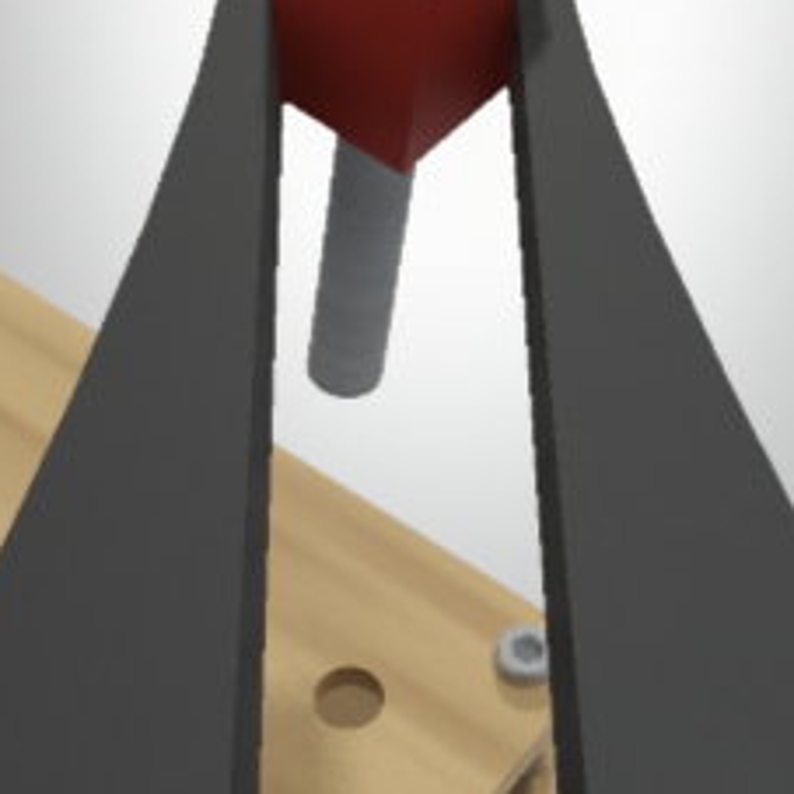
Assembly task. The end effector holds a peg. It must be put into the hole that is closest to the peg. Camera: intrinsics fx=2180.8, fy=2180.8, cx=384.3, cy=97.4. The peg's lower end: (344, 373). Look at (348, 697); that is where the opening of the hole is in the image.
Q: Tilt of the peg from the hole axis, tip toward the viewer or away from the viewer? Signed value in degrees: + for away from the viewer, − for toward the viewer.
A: 0
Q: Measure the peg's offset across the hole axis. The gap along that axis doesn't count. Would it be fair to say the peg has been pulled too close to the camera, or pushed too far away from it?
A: pushed
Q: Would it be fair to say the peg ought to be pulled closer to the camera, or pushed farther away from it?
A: pulled
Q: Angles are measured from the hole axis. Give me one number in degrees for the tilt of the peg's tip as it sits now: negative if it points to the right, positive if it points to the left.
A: +7°
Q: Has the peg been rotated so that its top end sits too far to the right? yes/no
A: yes
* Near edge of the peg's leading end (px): (345, 398)
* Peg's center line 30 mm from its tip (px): (383, 99)
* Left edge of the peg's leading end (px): (312, 372)
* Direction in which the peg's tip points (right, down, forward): [-0.11, 0.74, 0.67]
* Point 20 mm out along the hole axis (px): (342, 568)
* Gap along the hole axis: 42.2 mm
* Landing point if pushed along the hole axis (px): (357, 669)
